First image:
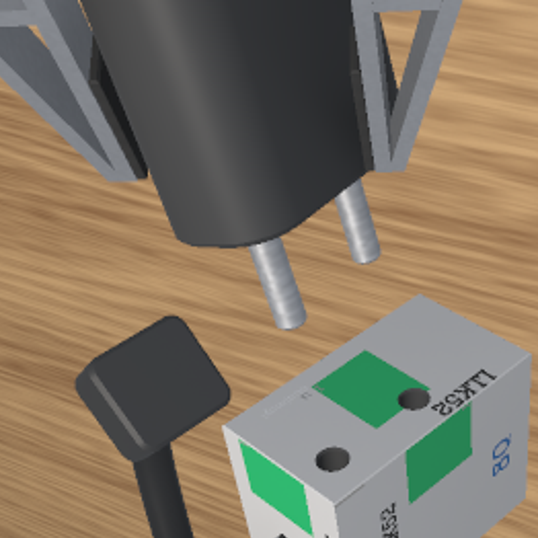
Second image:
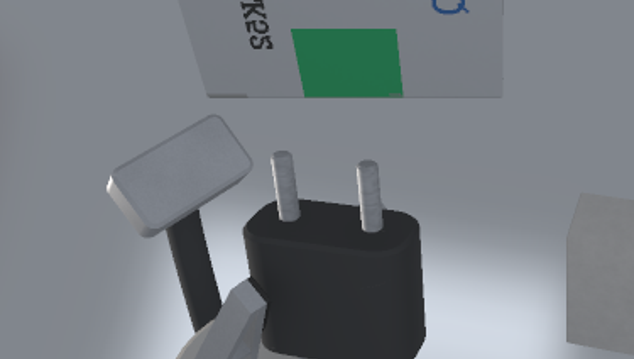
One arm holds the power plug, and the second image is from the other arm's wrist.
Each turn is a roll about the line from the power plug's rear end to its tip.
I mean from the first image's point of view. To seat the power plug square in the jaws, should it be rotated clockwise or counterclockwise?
Counterclockwise
